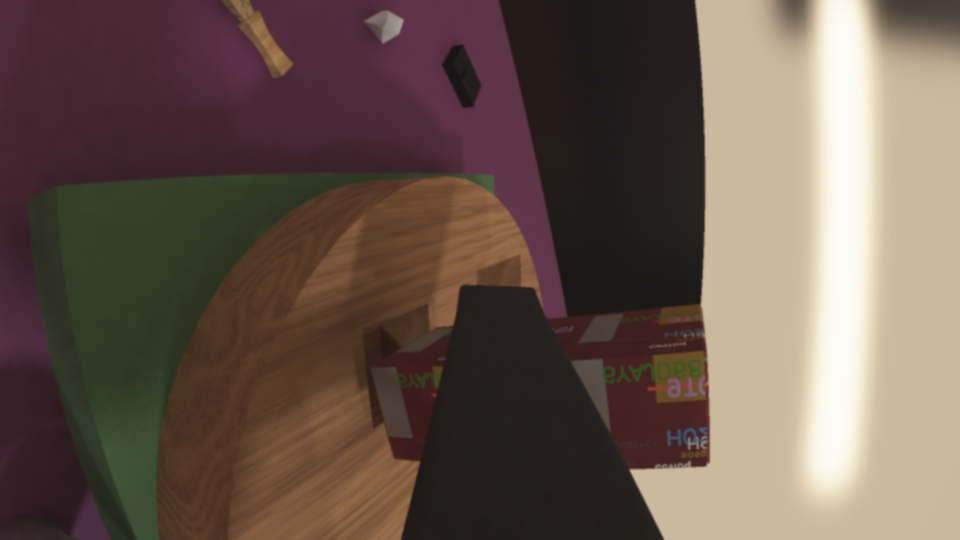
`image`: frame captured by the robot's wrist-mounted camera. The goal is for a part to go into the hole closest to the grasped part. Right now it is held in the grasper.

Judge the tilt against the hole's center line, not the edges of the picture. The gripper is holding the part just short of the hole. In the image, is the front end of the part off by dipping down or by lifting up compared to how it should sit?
down

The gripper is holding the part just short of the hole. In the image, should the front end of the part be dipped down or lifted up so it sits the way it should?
up

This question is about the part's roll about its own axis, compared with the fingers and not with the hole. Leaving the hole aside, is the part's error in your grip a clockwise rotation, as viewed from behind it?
Yes

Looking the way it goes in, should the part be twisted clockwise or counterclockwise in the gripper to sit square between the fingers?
It should be twisted counterclockwise in the gripper.

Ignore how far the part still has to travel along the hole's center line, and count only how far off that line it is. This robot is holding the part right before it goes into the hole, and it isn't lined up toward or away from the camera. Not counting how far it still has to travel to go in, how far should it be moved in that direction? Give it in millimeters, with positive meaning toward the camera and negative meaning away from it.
-14 mm

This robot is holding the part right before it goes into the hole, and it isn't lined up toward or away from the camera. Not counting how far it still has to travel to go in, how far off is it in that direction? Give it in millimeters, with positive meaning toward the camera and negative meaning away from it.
+14 mm

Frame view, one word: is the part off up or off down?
down

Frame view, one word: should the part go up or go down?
up
